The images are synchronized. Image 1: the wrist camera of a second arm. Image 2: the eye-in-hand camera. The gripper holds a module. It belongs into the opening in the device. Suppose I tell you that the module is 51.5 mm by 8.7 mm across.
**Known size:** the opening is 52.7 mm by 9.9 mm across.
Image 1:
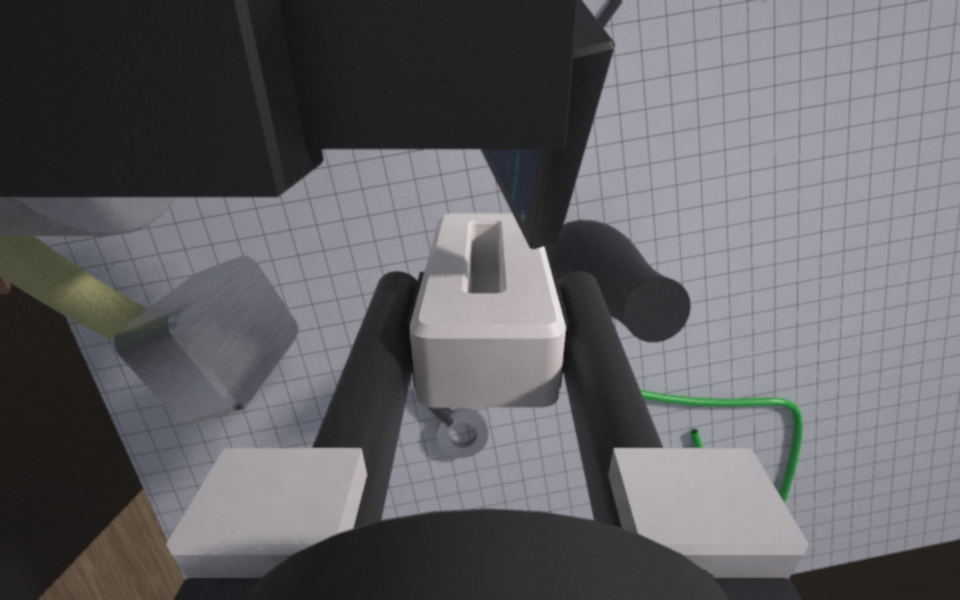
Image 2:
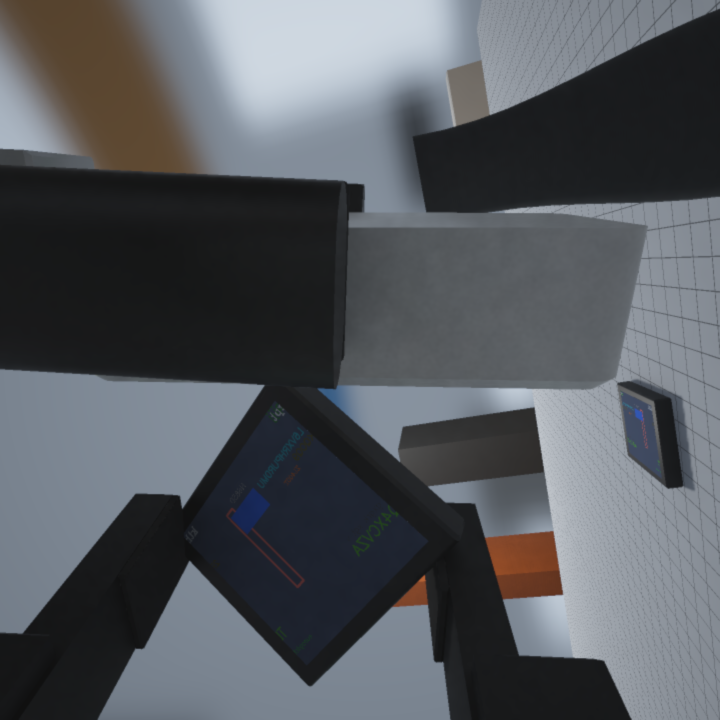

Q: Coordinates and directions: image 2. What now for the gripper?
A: Swing the module's rear end 34° right and 2° to the near side, pivoting on its leading end. Roll it 21° clockwise, as seen from its rear end. Shift the module 0.0068 m to the near side. Then guide it straight in.
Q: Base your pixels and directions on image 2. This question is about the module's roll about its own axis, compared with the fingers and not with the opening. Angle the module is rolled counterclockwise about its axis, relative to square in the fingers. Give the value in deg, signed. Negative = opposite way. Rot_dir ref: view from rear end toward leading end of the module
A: 22
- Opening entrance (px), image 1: (484, 250)
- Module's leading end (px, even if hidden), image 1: (508, 175)
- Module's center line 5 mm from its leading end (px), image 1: (509, 162)
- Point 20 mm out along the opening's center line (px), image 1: (484, 186)
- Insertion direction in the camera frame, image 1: [0.00, 0.87, 0.48]
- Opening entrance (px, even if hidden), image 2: (370, 351)
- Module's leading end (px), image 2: (369, 444)
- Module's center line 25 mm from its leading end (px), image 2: (307, 519)
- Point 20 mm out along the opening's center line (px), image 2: (369, 447)
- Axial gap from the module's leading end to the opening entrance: 0.0234 m
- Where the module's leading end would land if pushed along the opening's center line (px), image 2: (369, 340)
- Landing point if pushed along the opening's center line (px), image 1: (506, 251)
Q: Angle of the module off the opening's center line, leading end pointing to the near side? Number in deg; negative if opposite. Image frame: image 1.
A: -34
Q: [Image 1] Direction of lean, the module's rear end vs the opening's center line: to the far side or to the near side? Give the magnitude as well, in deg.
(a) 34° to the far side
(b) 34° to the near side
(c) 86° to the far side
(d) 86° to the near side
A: b
